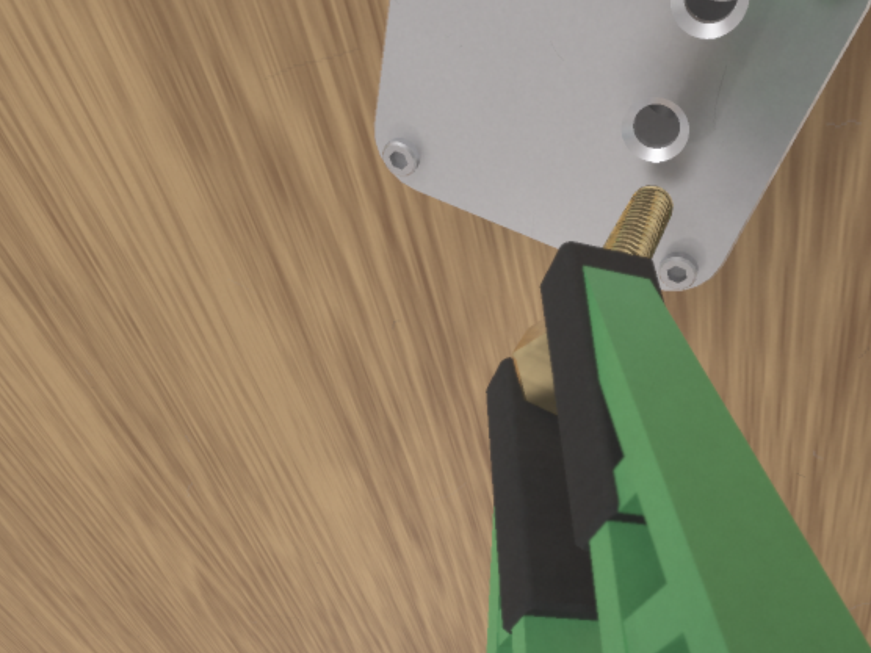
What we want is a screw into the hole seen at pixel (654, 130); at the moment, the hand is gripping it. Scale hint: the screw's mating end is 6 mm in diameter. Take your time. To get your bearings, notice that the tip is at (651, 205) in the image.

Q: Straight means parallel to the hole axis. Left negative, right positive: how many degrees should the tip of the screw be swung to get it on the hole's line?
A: -2°
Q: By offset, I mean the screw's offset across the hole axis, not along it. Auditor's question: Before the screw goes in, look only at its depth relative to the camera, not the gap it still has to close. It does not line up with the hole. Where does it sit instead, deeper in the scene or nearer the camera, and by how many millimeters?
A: Deeper in the scene, 7.3 mm
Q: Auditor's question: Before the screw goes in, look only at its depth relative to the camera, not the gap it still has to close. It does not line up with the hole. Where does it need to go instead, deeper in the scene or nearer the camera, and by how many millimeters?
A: Nearer the camera, 7.3 mm
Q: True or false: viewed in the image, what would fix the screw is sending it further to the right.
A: False
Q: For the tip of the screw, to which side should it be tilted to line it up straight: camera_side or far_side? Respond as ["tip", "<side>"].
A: ["tip", "camera_side"]
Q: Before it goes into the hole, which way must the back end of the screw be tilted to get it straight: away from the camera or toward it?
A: The back end must be tilted 6° away from the camera.
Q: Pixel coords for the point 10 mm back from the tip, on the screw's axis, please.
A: (635, 237)
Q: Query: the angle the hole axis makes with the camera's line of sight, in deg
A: 26
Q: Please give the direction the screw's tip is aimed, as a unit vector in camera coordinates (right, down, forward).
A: [0.36, -0.56, 0.75]
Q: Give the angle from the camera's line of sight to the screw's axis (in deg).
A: 25
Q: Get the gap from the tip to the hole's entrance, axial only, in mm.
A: 5.2
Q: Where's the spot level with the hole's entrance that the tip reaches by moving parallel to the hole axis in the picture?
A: (659, 186)
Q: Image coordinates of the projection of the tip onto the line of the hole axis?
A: (646, 148)
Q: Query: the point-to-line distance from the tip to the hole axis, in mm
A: 8.2
